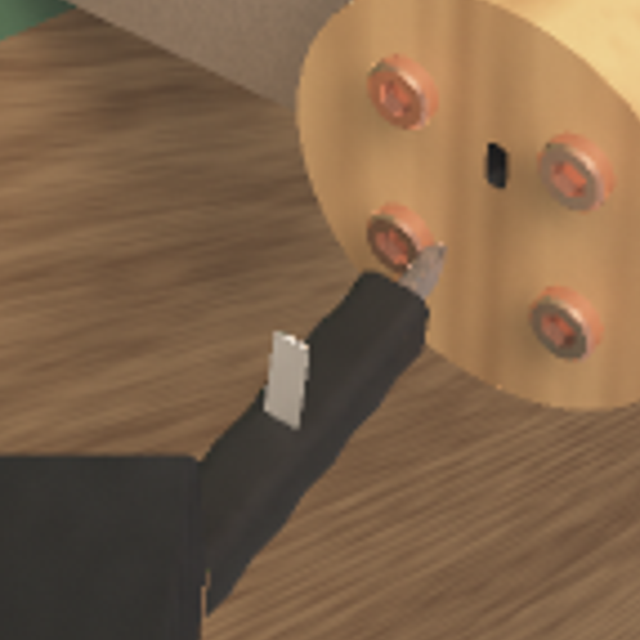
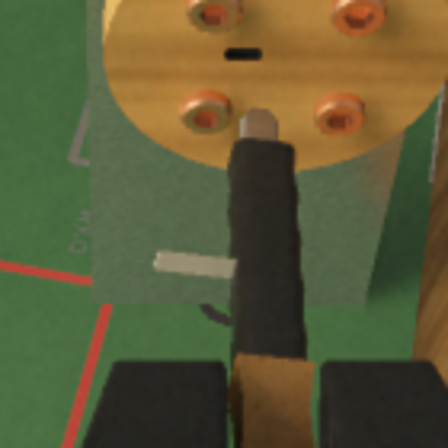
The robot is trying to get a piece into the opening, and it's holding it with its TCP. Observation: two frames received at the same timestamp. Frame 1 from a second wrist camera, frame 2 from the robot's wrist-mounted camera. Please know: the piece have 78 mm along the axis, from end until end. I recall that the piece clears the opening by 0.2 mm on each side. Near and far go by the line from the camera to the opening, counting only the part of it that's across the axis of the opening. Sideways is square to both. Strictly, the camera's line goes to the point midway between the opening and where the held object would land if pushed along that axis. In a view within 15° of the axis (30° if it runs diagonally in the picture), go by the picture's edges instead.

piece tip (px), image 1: (440, 254)
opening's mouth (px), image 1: (496, 166)
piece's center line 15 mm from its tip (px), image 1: (330, 386)
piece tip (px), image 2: (259, 111)
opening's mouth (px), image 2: (243, 54)
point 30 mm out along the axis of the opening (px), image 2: (256, 287)
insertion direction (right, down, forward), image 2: [-0.02, -0.80, 0.60]
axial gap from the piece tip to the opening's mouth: 9.2 mm
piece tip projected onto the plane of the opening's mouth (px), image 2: (255, 46)
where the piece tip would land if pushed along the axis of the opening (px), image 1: (510, 184)

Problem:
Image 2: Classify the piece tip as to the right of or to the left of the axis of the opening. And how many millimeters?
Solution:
1.3 mm right

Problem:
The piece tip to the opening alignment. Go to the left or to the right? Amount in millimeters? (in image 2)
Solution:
1.3 mm left

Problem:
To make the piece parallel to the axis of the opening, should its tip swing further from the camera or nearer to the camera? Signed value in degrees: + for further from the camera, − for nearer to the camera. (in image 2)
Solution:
-6

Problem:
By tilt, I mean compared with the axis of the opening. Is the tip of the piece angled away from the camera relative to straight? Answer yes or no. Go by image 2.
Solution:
yes
